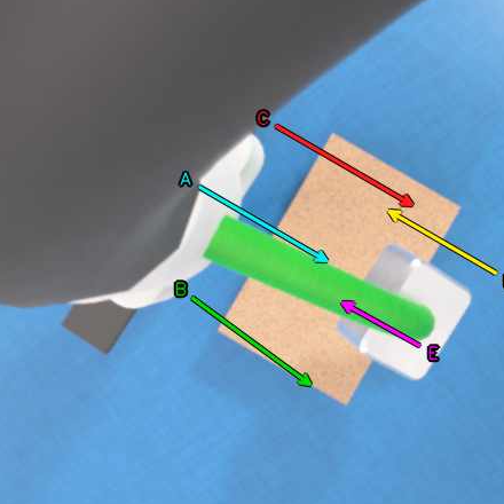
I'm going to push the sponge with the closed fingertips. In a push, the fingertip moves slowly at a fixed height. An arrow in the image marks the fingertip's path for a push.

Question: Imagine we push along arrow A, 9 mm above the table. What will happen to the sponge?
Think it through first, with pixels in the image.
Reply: The push goes from [200, 187] to [326, 260].
In the image, it goes mostly right.
The center of mass is at [340, 267].
The push's line passes through the center of mass.
Pushing right, through the center of mass, slides it with almost no turn.
Answer: It slides along with almost no turn.
